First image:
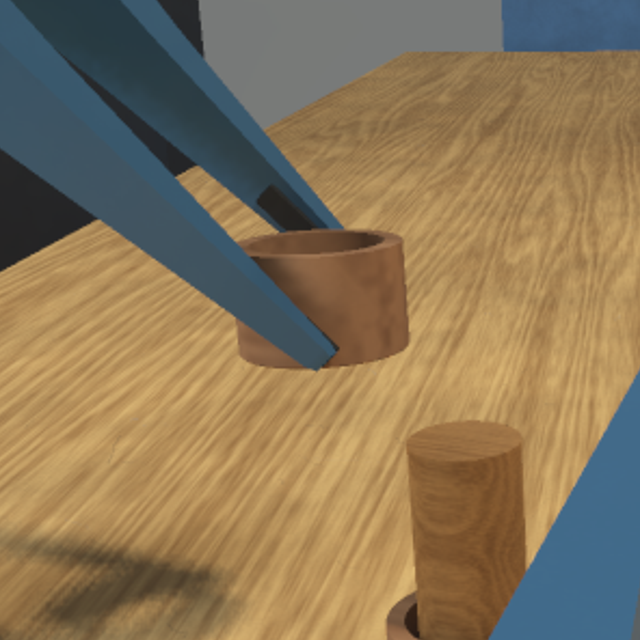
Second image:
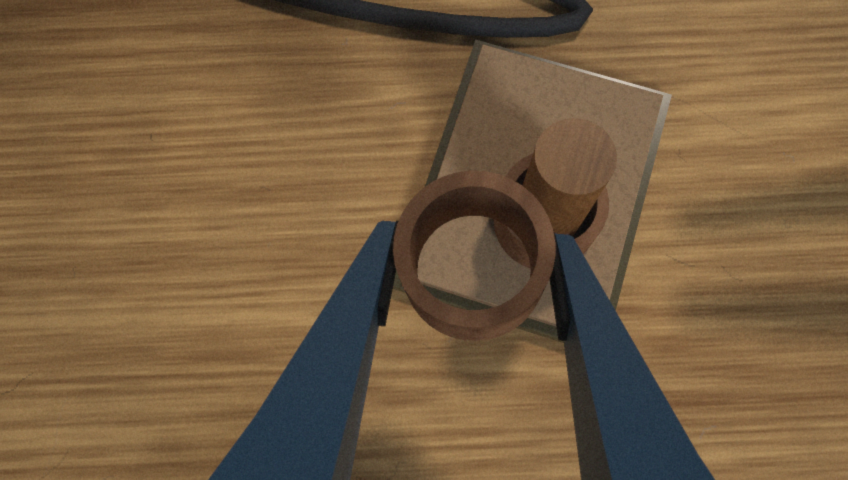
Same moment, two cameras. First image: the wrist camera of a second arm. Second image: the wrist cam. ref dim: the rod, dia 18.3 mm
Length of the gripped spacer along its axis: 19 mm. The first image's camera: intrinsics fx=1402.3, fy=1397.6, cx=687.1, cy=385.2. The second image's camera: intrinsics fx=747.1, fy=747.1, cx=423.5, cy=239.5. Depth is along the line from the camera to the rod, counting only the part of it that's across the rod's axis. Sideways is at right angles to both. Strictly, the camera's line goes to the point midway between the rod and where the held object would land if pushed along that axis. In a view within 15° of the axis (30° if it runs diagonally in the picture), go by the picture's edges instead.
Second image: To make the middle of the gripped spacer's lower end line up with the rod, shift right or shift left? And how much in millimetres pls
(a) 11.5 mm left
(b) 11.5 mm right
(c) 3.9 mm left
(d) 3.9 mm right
b
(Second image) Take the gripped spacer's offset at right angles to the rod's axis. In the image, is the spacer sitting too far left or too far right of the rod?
Left
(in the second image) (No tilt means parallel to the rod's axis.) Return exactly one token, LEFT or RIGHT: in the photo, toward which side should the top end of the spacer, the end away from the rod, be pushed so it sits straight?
RIGHT
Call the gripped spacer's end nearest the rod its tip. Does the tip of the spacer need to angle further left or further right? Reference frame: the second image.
Further left
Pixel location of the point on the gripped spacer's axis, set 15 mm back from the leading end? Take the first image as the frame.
[318, 264]
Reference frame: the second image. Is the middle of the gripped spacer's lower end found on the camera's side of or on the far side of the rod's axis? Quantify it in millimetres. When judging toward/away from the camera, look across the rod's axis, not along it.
Camera's side, 34.8 mm
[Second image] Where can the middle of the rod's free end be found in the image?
[575, 155]
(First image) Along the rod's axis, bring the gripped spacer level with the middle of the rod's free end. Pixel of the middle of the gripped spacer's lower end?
[329, 391]
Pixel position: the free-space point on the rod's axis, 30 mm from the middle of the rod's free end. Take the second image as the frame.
[605, 93]
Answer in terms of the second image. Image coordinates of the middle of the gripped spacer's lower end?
[473, 269]
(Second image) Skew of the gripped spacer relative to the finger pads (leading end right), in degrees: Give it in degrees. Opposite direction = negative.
3
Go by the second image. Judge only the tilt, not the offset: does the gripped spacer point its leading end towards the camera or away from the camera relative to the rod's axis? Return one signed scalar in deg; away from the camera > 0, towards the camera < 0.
2
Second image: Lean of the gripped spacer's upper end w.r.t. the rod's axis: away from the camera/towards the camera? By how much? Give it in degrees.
Towards, 2°
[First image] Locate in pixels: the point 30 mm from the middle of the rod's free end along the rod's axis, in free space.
[454, 257]
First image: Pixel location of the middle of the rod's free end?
[464, 439]
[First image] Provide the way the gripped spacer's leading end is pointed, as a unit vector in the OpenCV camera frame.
[0.01, 0.96, 0.27]
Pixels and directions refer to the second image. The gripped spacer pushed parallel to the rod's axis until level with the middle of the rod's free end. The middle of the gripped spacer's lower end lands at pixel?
[471, 278]
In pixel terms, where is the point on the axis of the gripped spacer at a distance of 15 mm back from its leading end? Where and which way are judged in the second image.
[473, 251]
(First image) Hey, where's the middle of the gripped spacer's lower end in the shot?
[325, 348]
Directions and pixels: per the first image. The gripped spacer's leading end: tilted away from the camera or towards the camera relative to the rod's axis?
Towards
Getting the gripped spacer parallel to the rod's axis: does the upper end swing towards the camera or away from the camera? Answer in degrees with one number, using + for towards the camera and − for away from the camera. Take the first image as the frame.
3
